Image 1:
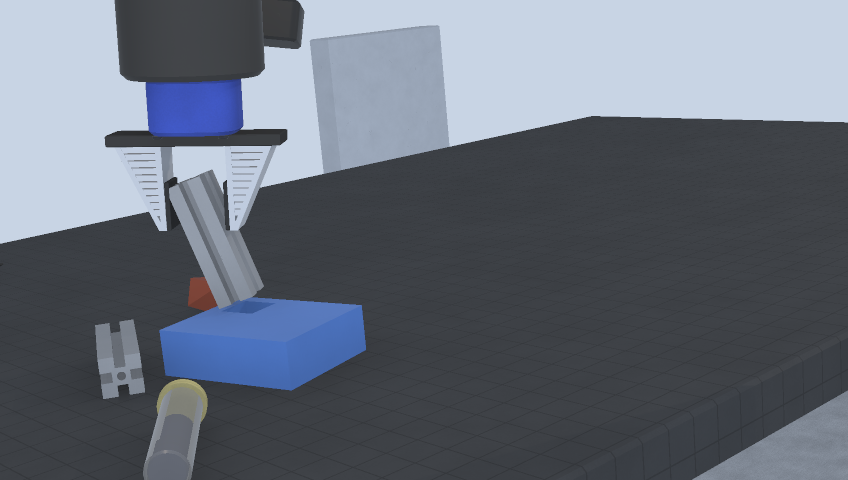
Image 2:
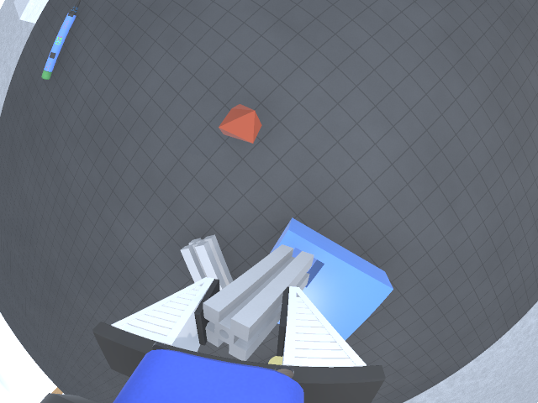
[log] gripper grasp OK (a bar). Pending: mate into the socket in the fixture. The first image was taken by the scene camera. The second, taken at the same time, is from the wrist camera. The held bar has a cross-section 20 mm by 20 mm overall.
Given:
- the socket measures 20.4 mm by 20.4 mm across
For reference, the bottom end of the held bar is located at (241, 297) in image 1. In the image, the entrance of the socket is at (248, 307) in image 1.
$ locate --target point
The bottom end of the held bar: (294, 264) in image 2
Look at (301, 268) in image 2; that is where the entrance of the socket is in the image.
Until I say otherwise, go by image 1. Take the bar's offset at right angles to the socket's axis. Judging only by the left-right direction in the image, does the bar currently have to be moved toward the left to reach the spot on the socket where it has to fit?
No

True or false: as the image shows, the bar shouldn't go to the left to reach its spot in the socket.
True

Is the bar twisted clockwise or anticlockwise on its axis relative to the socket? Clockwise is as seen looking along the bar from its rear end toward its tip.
Anticlockwise

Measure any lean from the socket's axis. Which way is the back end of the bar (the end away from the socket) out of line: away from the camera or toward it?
Away from the camera
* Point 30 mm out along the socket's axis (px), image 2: (297, 296)
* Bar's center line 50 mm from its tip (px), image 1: (203, 211)

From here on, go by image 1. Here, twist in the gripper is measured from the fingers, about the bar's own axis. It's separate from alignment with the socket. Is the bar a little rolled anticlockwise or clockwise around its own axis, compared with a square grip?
Clockwise

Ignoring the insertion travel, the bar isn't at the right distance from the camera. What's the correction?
Bring it closer to the camera.

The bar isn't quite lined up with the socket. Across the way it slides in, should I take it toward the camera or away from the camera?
toward

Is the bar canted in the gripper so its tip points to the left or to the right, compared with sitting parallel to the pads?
Right
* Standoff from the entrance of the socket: 4.3 mm
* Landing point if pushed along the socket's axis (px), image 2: (295, 261)
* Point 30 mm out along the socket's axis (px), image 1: (241, 251)
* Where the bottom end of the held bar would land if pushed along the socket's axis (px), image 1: (242, 305)

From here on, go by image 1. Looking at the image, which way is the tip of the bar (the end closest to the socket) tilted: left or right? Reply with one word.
right

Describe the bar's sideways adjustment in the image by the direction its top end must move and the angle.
Right, 17°
